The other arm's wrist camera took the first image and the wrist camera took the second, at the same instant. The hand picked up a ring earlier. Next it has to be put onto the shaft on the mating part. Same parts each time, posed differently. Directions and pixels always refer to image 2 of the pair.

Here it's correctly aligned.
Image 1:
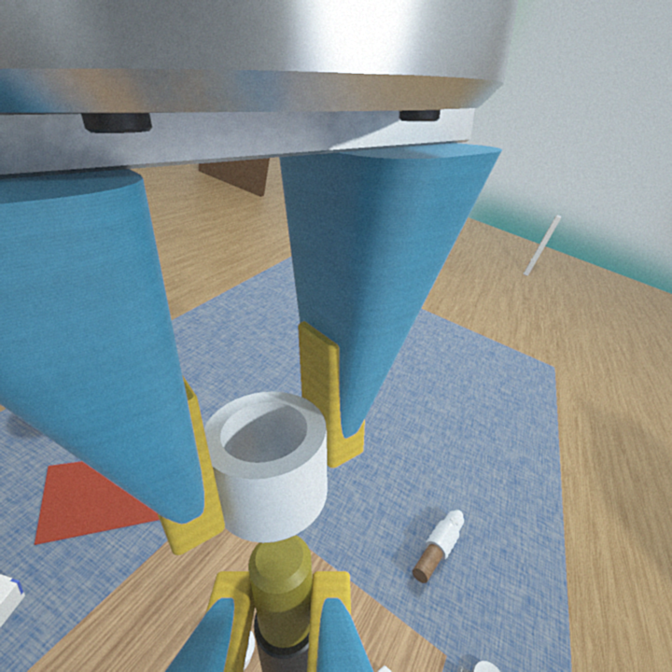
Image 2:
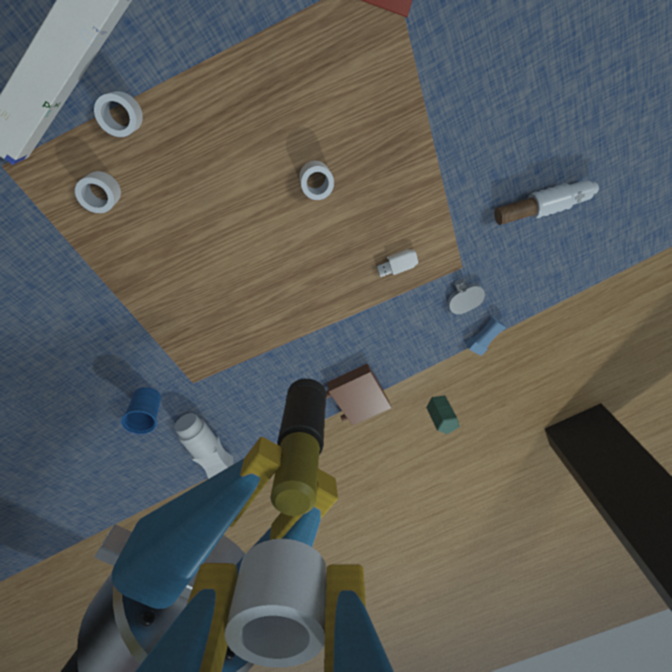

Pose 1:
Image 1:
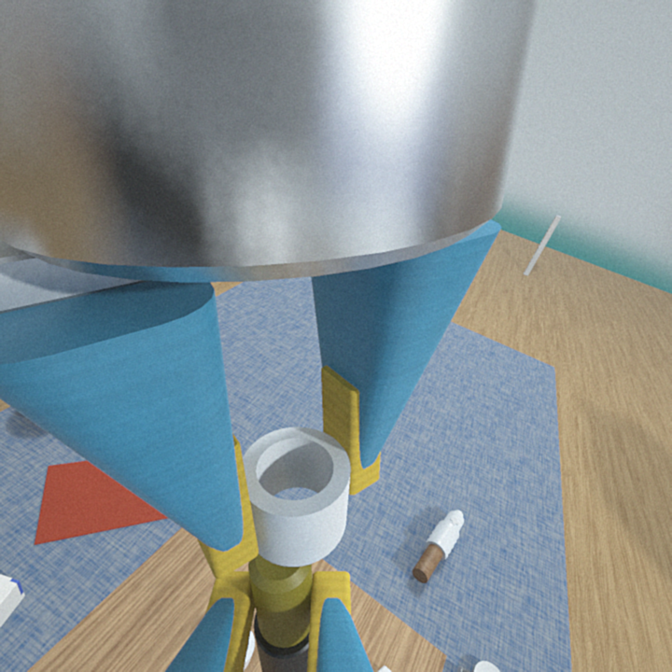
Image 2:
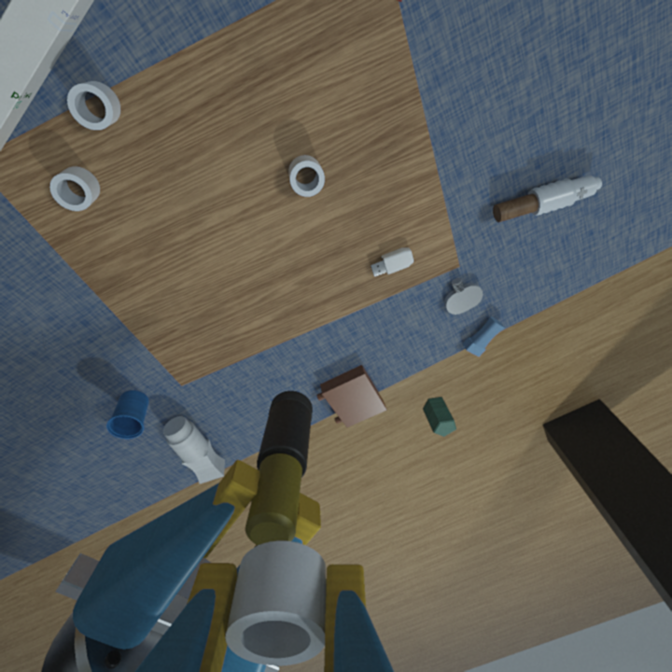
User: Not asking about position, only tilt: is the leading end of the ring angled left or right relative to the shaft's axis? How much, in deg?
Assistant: Left, 1 degree
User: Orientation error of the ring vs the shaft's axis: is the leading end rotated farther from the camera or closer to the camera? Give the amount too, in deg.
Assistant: Closer, 3 degrees
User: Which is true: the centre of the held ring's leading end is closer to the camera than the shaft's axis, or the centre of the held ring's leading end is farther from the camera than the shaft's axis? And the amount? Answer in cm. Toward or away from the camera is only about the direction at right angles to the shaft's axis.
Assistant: Closer, 0.10 cm
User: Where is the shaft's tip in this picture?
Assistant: [269, 536]
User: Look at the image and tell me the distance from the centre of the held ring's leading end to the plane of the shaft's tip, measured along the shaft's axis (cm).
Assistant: 1.09 cm
